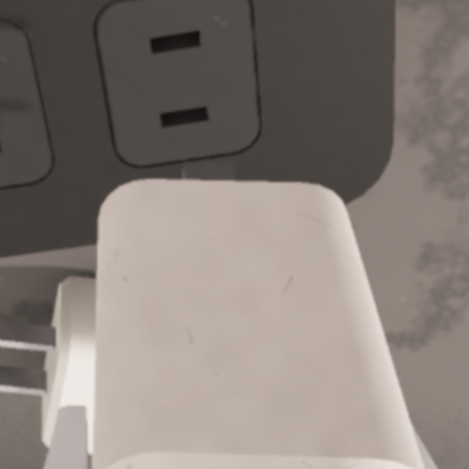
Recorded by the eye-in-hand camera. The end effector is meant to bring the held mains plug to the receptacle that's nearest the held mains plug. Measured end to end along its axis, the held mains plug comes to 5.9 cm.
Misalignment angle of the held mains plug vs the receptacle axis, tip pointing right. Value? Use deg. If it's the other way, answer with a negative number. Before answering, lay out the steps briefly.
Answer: Tip at [203, 207]
30 mm back along its center line: [221, 367]
If it were straight, that would be at [233, 366]
The difference has a component of 12.4 px left
At about 9.56 px/mm, that's 12.4 / 9.56 = 1.3 mm
Its back end leans asin(1.3 / 30) = 2° that way, so its tip points right
So: 2
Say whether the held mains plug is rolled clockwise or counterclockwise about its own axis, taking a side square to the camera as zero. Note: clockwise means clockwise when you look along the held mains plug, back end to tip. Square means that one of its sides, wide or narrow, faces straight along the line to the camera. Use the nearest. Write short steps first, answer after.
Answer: Across its tip, its midline runs from [178, 206] to [228, 208]
Square to the camera, that would run from [179, 210] to [228, 204]
So it's rolled about 10° clockwise
So: clockwise
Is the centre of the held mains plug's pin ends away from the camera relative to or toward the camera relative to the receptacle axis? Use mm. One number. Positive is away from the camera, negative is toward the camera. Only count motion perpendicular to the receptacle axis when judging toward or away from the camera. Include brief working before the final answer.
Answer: Tip at [203, 207], receptacle at [180, 80]
Gap along the axis ≈ 31.5 mm
Pushed straight in, it lands at [181, 91]
Its miss has a component of 11.2 px away from the camera
Scale that way ≈ 5.88 px/mm
Offset = 11.2 / 5.88 = 1.9 mm
So: 1.9
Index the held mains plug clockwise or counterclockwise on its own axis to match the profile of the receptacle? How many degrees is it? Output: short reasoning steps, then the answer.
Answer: Across its tip, its midline runs from [178, 206] to [228, 208]
Matched to the receptacle, that would run from [179, 210] to [228, 204]
So it's rolled about 10° clockwise
So: counterclockwise, 10 deg
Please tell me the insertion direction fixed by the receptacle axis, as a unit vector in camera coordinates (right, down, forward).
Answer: [0.00, -0.60, 0.80]
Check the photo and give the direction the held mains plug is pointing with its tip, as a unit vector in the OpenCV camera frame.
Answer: [0.04, -0.60, 0.80]
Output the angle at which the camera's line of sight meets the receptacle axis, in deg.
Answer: 28 deg
